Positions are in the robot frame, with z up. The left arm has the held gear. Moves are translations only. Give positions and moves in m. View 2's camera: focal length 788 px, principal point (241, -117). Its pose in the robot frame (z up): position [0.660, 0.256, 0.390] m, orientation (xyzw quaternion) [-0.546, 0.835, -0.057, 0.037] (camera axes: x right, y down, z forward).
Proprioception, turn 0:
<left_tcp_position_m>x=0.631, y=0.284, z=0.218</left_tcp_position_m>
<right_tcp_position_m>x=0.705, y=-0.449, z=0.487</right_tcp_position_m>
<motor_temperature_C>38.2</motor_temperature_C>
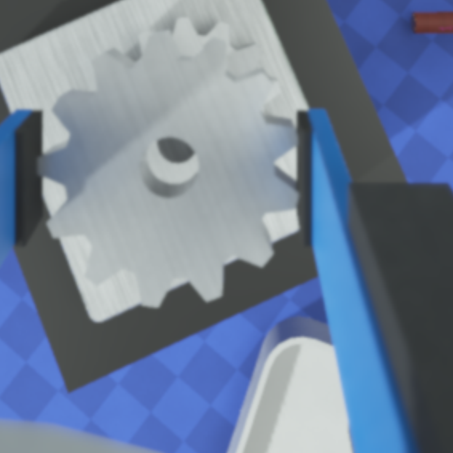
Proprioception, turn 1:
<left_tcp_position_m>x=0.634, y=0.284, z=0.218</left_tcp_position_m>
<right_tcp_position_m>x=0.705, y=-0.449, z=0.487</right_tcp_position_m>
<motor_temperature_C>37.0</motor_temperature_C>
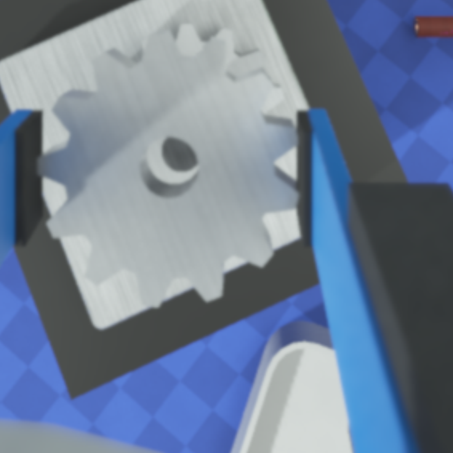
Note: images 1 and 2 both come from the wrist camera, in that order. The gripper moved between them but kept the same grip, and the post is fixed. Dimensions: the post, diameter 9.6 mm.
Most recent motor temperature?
37.0 C

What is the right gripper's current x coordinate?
0.705
